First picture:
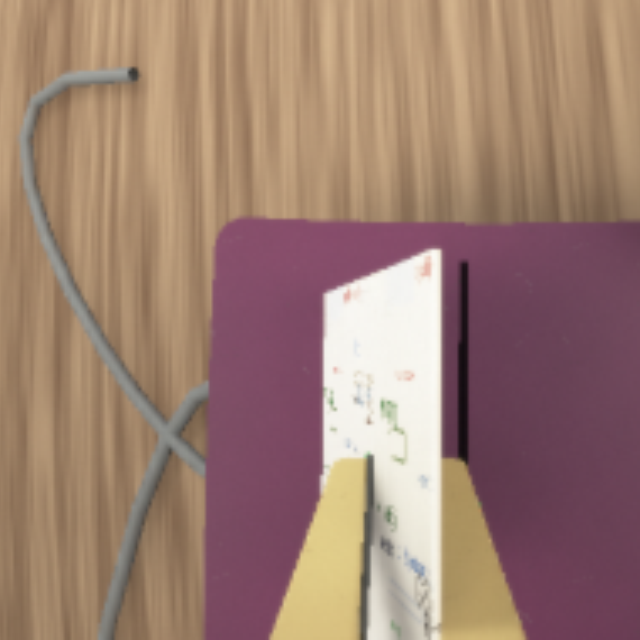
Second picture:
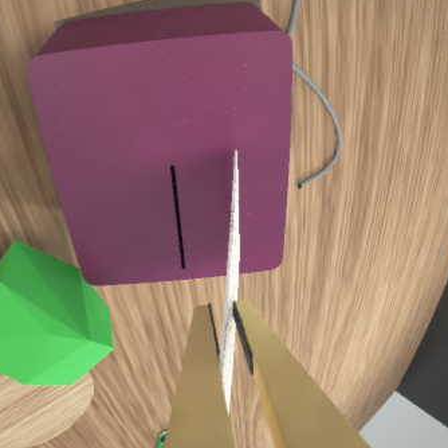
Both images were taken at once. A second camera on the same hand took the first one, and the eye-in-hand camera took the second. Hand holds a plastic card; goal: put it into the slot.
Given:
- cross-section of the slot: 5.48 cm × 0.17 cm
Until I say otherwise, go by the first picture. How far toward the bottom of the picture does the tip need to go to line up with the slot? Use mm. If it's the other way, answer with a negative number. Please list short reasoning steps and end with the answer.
Tip at [325, 442], slot at [463, 410]
Gap along the axis ≈ 2.6 mm
Pushed straight in, it lands at [326, 441]
Its miss has a component of 31.5 px toward the bottom of the picture
Scale that way ≈ 5.41 px/mm
Offset = 31.5 / 5.41 = 5.8 mm
Answer: -5.8
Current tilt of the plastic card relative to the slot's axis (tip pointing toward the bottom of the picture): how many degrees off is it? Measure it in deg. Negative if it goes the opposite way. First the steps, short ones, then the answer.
Tip at [325, 442]
50 mm back along its center line: [374, 471]
If it were straight, that would be at [305, 477]
The difference has a component of 7.0 px toward the top of the picture
At about 7.22 px/mm, that's 7.0 / 7.22 = 1.0 mm
Its back end leans asin(1.0 / 50) = 1° that way, so its tip points toward the bottom of the picture
Answer: 1
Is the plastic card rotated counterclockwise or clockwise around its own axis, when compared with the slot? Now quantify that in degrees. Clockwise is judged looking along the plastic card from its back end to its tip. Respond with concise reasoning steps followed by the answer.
Across its tip, its midline runs from [324, 580] to [327, 301]
Matched to the slot, that would run from [322, 580] to [328, 301]
So it's rolled about 1° counterclockwise
Answer: 1 degree counterclockwise
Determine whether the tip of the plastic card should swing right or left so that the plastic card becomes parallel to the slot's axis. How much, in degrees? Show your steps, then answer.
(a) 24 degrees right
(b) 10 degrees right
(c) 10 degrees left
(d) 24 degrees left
Tip at [325, 442]
50 mm back along its center line: [374, 471]
If it were straight, that would be at [305, 477]
The difference has a component of 69.5 px right
At about 7.7 px/mm, that's 69.5 / 7.7 = 9.0 mm
Its back end leans asin(9.0 / 50) = 10° that way, so its tip points left
Answer: b
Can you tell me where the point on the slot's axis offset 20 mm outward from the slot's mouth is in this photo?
[471, 418]
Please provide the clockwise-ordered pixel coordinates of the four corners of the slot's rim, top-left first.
[459, 265], [468, 265], [466, 552], [456, 552]
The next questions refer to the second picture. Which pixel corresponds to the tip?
[237, 208]
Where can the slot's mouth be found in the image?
[178, 222]
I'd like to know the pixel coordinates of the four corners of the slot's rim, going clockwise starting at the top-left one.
[170, 166], [174, 166], [185, 267], [181, 268]
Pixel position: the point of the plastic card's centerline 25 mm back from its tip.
[235, 252]
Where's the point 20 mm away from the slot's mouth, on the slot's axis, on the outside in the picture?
[180, 255]
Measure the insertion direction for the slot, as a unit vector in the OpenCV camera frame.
[-0.03, -0.49, 0.87]
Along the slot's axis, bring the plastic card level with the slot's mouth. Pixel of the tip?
[236, 204]
